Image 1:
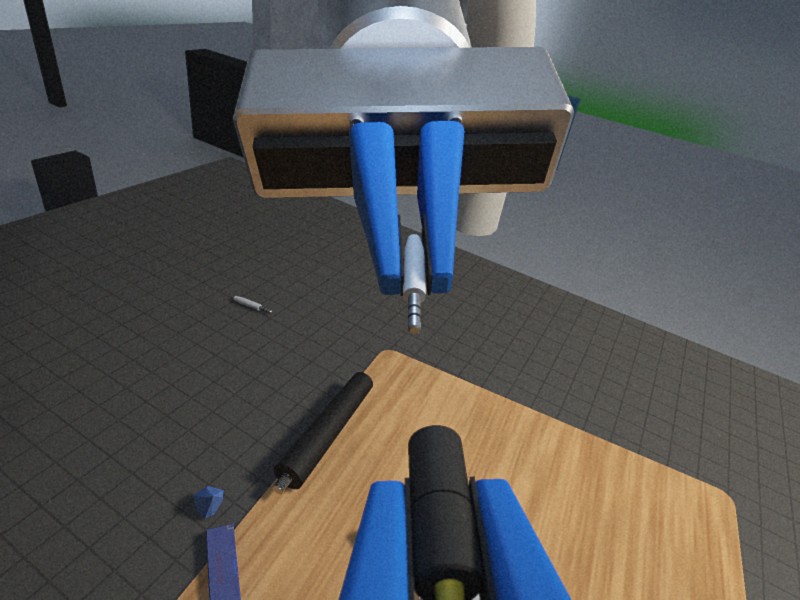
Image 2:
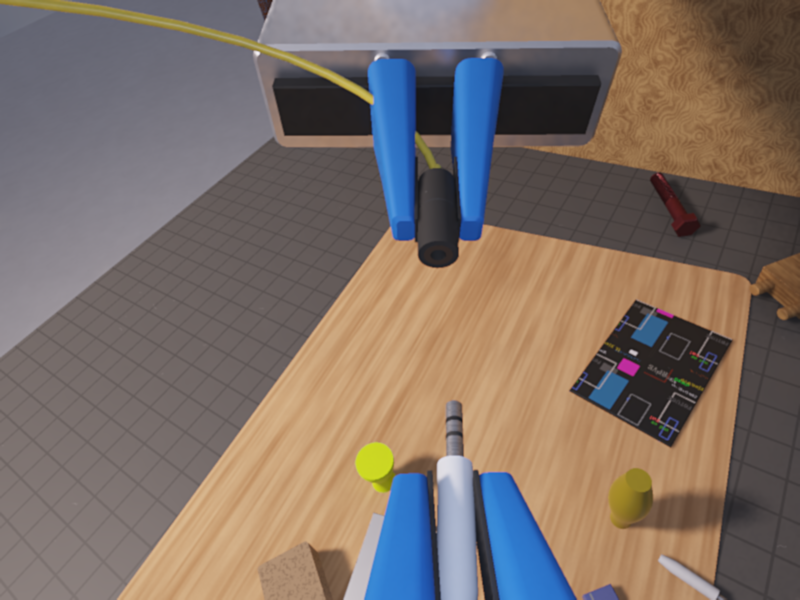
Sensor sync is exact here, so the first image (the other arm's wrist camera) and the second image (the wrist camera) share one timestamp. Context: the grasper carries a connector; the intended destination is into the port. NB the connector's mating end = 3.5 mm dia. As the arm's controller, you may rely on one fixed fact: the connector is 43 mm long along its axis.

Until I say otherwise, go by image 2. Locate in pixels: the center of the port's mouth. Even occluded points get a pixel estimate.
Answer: [438, 255]
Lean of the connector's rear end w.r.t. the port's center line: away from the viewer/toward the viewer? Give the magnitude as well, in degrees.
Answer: toward, 11.0°
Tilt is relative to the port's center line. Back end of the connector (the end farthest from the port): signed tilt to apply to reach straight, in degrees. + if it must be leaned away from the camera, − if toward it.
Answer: 11.0°
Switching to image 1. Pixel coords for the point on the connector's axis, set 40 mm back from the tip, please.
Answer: [414, 244]
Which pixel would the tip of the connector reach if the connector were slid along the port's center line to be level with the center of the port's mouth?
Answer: [422, 445]
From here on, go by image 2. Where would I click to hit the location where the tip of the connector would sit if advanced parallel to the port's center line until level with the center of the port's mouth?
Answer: [447, 255]
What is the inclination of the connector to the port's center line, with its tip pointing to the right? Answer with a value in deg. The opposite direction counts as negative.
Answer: 1.3
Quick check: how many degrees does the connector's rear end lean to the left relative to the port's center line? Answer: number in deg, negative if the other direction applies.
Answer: 1.3
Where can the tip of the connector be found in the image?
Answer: [454, 403]
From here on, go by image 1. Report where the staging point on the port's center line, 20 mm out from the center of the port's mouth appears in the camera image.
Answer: [428, 379]
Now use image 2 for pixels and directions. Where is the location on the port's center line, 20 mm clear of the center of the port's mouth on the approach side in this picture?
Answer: [440, 319]
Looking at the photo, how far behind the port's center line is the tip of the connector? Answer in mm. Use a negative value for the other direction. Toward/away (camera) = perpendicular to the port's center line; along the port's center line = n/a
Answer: 0.4
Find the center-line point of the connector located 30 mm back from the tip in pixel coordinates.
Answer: [456, 553]
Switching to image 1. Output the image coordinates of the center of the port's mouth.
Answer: [434, 444]
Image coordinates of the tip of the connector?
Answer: [414, 330]
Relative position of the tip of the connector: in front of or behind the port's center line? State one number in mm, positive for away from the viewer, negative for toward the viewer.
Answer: 0.0
